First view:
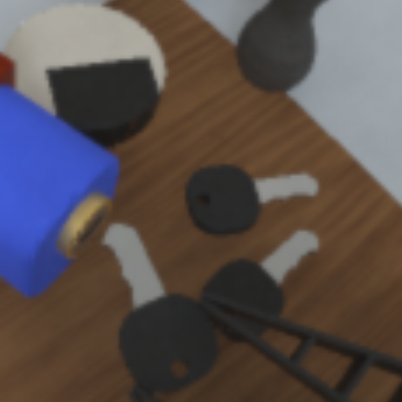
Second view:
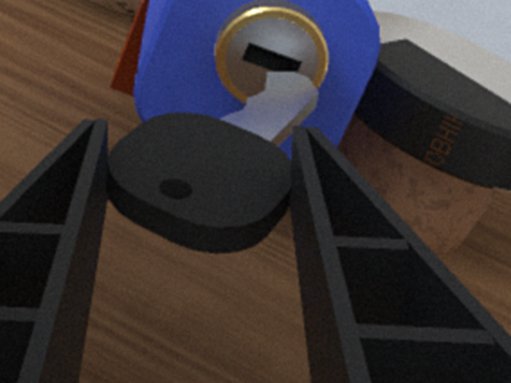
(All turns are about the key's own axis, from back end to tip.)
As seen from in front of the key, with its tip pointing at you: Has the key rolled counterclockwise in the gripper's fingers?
yes
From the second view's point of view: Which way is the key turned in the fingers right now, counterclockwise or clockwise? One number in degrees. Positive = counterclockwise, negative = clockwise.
-7
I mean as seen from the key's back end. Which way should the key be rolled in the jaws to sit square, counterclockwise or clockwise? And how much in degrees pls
counterclockwise, 7°
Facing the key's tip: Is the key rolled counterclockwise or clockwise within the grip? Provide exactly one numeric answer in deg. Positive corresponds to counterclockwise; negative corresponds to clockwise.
7
